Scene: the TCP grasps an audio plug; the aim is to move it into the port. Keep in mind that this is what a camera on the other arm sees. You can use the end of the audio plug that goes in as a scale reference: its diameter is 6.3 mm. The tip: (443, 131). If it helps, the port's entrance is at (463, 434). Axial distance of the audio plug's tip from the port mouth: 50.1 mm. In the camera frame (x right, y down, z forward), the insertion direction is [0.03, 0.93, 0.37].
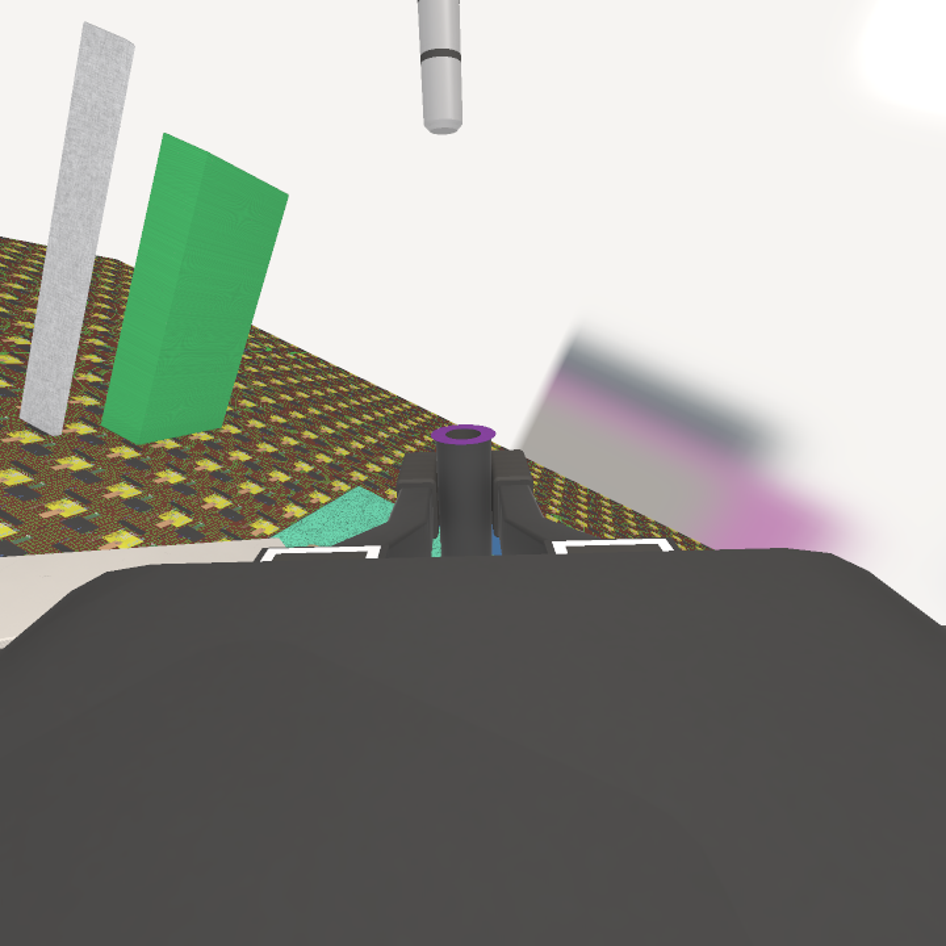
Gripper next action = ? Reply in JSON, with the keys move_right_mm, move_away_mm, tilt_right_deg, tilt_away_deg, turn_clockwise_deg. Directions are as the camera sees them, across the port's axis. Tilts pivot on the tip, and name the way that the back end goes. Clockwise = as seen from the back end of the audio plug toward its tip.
{"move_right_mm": 1.8, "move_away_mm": -5.2, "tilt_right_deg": 0, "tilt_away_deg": -1, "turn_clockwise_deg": 0}
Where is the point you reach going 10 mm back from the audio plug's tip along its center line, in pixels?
(440, 56)
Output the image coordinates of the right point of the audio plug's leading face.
(457, 130)
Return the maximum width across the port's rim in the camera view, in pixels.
36
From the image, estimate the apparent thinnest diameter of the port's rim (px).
11
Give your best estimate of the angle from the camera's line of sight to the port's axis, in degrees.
72
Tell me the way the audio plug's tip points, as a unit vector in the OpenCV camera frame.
[0.03, 0.93, 0.35]
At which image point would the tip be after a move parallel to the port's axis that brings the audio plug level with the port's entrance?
(453, 426)
